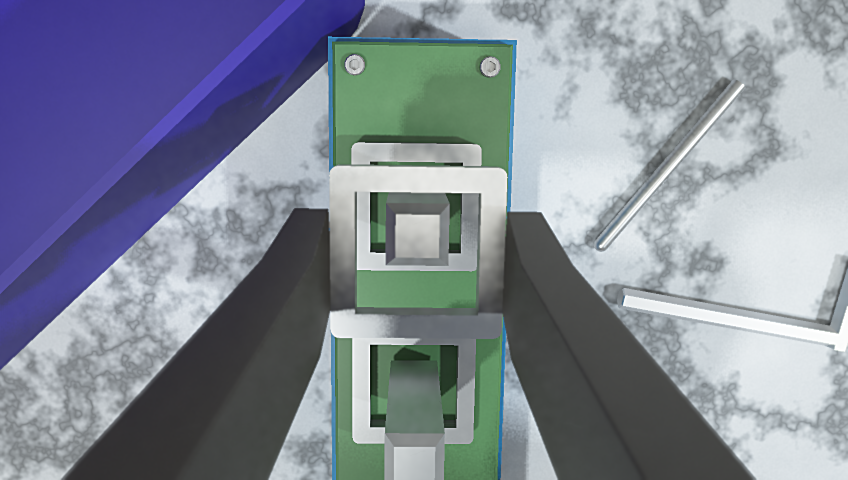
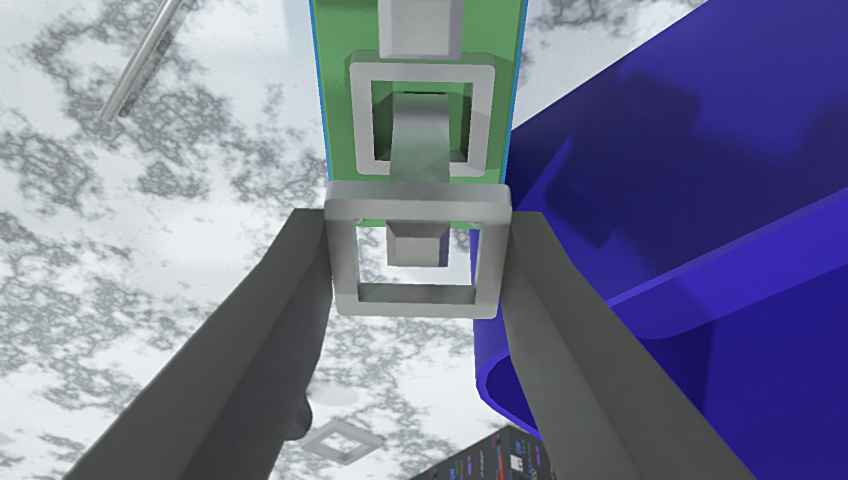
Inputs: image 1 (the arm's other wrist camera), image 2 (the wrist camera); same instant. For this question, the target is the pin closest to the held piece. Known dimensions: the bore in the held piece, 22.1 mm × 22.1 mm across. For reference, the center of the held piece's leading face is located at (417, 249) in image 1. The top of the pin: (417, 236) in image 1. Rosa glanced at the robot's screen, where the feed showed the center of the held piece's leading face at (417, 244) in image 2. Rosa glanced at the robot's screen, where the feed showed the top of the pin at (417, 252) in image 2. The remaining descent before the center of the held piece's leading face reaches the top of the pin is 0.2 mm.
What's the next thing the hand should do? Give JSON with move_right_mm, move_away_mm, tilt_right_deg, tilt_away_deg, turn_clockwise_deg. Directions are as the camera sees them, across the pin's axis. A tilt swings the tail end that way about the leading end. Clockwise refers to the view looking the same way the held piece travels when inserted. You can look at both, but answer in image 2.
{"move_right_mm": 0.0, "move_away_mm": 2.4, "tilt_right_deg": 0, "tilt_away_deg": 0, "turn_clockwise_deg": 0}
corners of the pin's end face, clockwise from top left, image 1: (395, 214), (439, 215), (438, 258), (395, 257)
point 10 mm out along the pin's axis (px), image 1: (418, 246)
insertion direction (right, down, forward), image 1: [-0.02, -0.18, 0.98]
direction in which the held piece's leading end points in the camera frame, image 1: [-0.02, -0.18, 0.98]
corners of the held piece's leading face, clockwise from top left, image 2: (326, 178), (510, 183), (494, 299), (339, 296)
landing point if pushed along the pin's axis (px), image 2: (417, 243)
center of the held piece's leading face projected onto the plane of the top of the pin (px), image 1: (417, 249)
